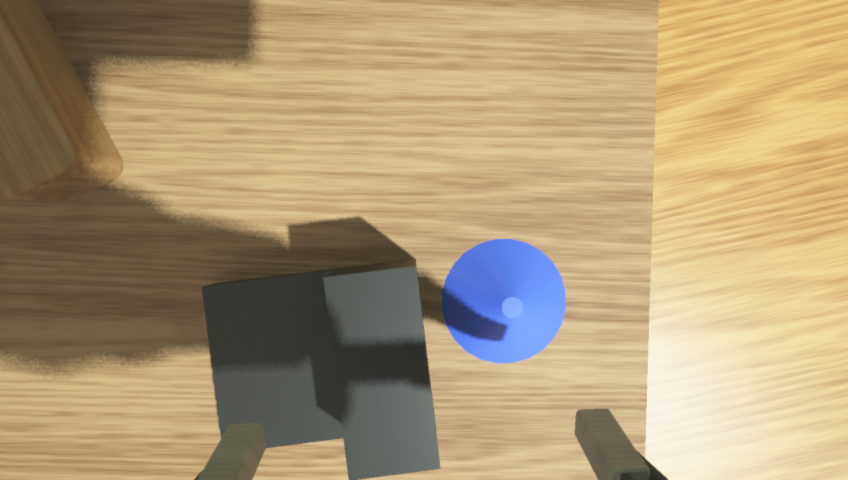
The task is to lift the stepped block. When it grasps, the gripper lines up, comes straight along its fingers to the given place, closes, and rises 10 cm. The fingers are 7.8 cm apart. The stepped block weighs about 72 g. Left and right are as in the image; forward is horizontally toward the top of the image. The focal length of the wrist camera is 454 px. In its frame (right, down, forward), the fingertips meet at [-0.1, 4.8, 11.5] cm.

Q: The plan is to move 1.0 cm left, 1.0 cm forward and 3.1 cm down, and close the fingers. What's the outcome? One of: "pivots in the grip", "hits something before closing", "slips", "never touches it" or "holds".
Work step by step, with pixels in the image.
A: Open fingertips: [264, 360] and [509, 350]
Their height above the table: 1.6 cm
Way in: clear.
The fingers overlap it by 2.3 cm from their tips.
Width at the pads: 2.5 cm
Once gripped, the pads press on it about 5° from head-on.
Weight: about 72 g
Center of mass: [351, 356]
The pads can hold that.
Answer: holds
